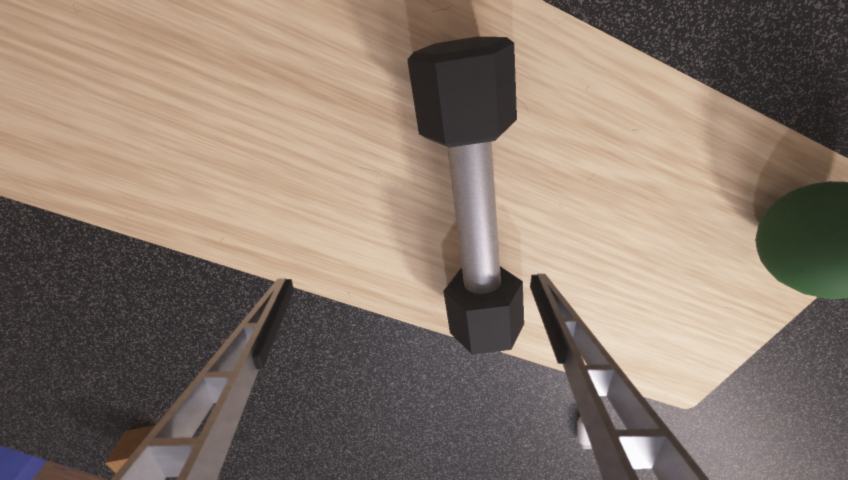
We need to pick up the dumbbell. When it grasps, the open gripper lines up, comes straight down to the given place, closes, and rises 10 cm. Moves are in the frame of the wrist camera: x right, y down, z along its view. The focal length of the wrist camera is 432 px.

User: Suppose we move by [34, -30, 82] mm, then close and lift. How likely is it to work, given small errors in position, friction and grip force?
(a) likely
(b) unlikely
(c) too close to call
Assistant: c

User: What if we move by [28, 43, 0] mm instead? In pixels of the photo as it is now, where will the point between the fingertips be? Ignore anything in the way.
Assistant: [482, 390]

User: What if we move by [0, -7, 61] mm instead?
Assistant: [415, 257]

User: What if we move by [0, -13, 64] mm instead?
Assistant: [414, 246]

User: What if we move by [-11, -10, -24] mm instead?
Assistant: [378, 261]

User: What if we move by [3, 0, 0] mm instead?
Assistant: [419, 282]

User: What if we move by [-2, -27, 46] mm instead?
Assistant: [411, 220]

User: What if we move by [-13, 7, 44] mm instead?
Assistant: [387, 288]
